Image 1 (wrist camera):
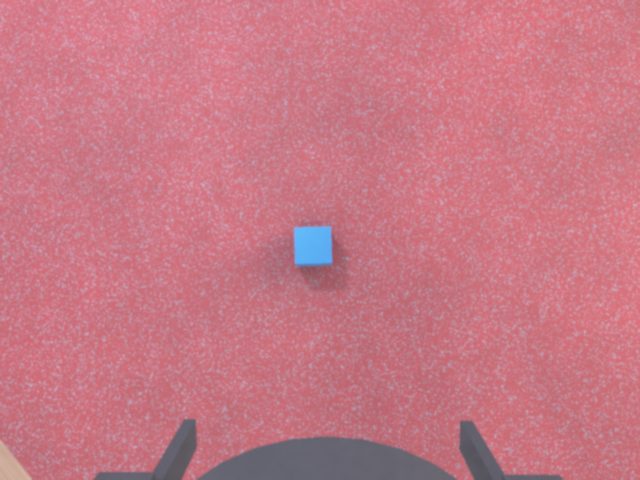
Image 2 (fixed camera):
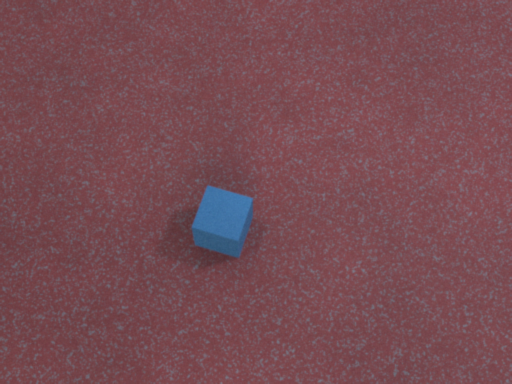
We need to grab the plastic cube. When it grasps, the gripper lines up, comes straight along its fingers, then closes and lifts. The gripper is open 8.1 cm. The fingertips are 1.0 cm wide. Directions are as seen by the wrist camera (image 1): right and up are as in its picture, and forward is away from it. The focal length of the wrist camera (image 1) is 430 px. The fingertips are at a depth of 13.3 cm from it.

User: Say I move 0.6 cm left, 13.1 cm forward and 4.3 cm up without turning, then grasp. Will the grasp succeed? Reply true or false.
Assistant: false

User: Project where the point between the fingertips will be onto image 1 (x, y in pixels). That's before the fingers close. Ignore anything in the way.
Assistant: (314, 266)

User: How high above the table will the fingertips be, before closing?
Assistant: 2.9 cm

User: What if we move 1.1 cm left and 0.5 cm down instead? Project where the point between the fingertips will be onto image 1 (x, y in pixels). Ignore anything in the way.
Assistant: (291, 447)

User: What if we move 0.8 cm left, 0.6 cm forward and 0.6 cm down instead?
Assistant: (302, 442)

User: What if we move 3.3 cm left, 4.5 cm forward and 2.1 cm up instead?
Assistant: (246, 333)
